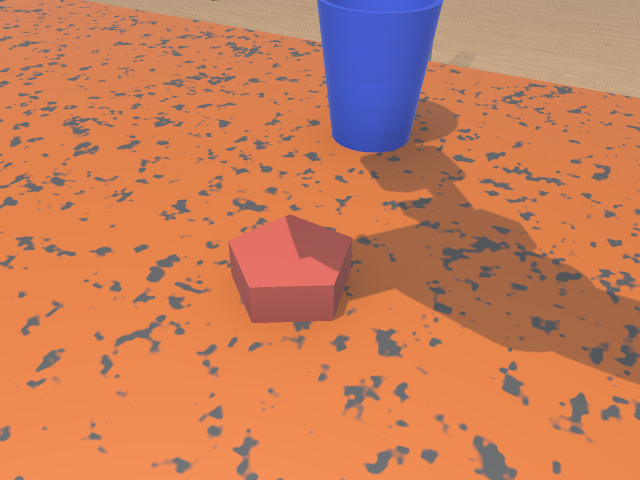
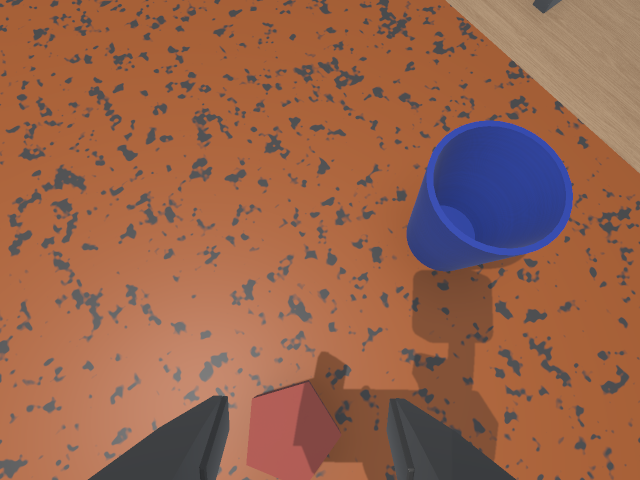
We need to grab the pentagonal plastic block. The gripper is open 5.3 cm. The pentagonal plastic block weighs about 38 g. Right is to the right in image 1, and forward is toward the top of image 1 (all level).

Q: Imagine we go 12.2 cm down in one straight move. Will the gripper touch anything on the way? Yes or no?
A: Yes
